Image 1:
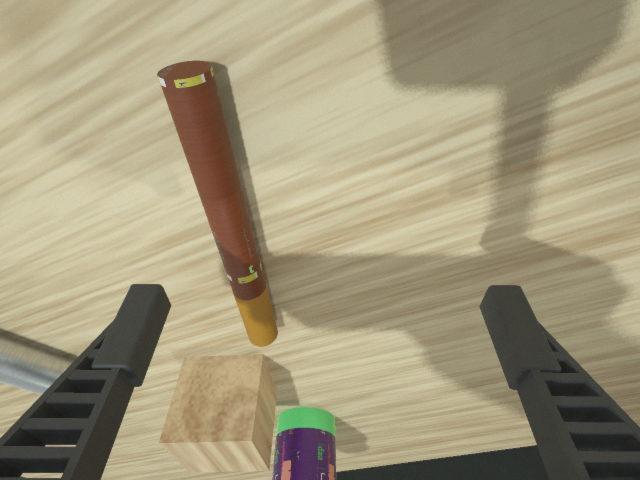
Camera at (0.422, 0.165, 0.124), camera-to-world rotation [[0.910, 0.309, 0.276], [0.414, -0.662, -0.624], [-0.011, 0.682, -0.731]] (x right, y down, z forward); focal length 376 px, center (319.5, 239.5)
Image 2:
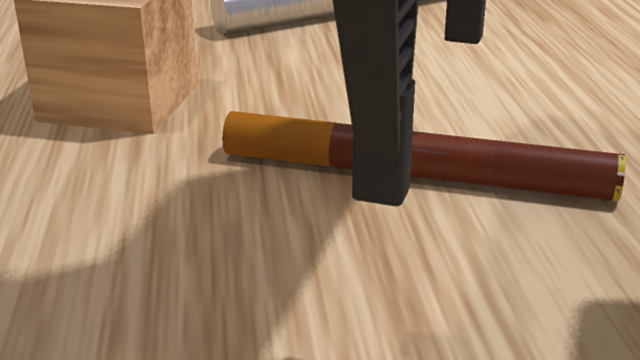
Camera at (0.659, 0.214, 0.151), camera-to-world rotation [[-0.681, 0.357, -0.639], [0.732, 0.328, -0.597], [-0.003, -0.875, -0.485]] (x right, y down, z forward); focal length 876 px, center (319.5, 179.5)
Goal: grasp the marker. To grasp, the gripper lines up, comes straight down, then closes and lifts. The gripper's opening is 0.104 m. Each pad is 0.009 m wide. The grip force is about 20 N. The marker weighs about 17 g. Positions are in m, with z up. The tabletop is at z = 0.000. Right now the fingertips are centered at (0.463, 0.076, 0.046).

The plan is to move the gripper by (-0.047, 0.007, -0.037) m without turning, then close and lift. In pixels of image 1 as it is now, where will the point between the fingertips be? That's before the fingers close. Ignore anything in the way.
(213, 166)

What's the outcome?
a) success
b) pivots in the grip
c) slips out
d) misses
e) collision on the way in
a
